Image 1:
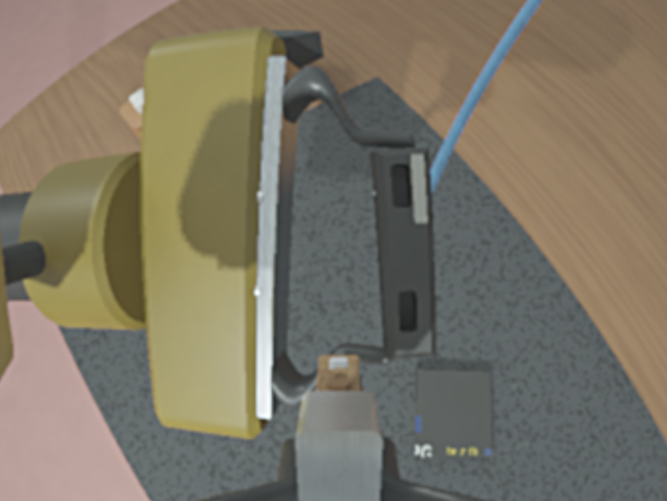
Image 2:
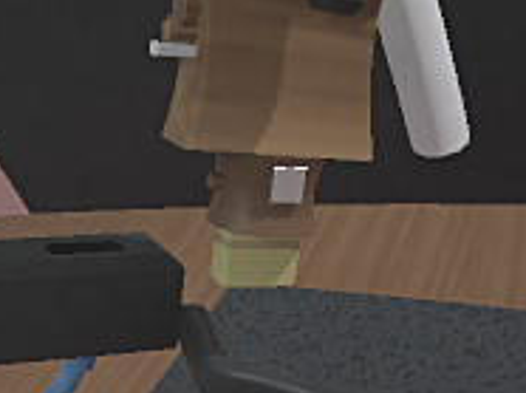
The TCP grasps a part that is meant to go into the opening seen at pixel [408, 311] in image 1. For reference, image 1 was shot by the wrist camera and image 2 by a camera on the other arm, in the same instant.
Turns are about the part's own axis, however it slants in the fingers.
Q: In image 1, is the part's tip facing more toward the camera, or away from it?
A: Away
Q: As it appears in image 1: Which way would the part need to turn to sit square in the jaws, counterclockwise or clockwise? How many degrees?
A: 0.0°
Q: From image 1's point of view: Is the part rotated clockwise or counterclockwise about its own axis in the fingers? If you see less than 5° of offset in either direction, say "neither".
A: neither
